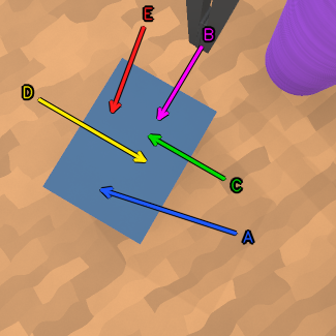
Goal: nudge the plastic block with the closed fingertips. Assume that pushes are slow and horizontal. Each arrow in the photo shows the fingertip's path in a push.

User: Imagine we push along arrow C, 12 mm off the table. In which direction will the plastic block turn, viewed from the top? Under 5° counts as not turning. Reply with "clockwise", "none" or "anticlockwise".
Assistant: anticlockwise
